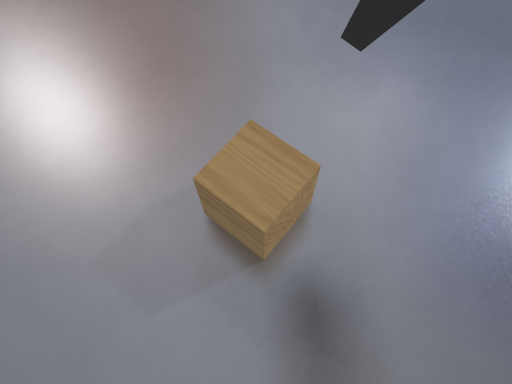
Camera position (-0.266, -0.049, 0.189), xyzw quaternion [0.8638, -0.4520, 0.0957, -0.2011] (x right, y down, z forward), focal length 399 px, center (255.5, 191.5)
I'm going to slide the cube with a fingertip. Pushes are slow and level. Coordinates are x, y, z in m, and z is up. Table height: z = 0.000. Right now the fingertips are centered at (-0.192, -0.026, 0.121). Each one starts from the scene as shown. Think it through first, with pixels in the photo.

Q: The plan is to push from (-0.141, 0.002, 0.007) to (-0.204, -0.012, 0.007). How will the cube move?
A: Center of mass: (257, 191)
Path: (314, 120) to (271, 220)
Looking along the push, its line passes 0.010 m left of the center of mass.
Pushing on the left turns it clockwise.
Answer: It slides, and turns clockwise by about 55° (seen from above).

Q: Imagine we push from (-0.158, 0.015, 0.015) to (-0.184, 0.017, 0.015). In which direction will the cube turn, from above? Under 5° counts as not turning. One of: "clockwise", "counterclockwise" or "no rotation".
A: Center of mass: (257, 191)
Path: (277, 120) to (245, 154)
Looking along the push, its line passes 0.019 m right of the center of mass.
Pushing on the right turns it counterclockwise.
Answer: counterclockwise

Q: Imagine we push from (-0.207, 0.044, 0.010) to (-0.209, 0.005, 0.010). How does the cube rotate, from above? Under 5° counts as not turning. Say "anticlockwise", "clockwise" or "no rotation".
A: Center of mass: (257, 191)
Path: (178, 165) to (237, 209)
Looking along the push, its line passes 0.010 m right of the center of mass.
Pushing on the right turns it counterclockwise.
Answer: anticlockwise
